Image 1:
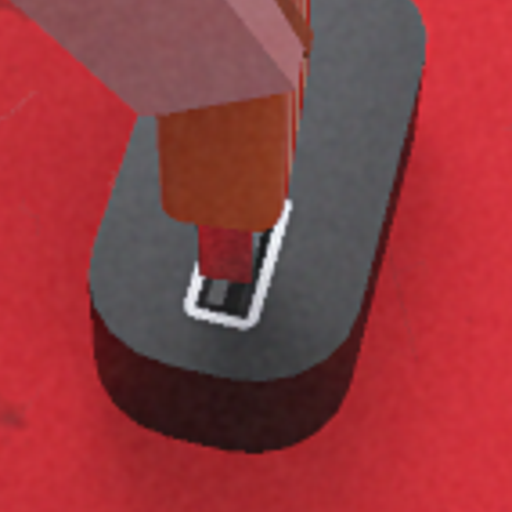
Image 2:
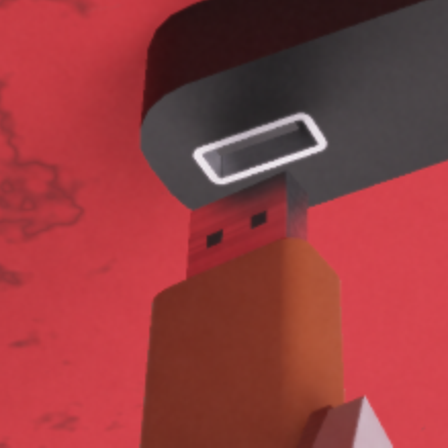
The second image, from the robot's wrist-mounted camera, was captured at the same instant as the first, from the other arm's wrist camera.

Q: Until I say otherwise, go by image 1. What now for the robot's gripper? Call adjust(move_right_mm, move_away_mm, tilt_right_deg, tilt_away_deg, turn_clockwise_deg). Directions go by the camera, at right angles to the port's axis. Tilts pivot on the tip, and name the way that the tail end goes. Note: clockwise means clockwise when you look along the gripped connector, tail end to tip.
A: adjust(0.3, 1.2, 1, -1, 6)

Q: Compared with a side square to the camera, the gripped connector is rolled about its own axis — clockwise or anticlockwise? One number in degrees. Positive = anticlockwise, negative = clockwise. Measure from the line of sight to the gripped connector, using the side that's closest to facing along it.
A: -9.1
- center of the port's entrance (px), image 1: [238, 254]
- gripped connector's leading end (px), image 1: [236, 221]
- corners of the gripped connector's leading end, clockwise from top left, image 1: [221, 159], [273, 165], [252, 285], [198, 278]
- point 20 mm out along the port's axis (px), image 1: [242, 121]
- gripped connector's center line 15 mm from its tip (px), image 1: [235, 115]
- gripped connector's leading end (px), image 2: [249, 201]
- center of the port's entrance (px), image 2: [260, 149]
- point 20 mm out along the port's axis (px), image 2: [258, 291]
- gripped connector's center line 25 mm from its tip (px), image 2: [244, 394]
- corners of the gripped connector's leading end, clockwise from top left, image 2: [189, 210], [287, 168], [308, 192], [212, 234]
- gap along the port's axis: 7.3 mm
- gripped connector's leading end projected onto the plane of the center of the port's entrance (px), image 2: [250, 152]
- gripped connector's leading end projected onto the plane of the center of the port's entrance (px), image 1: [234, 267]

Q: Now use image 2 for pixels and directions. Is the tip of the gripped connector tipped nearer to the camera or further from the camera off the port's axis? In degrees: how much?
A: further, 1.3 deg
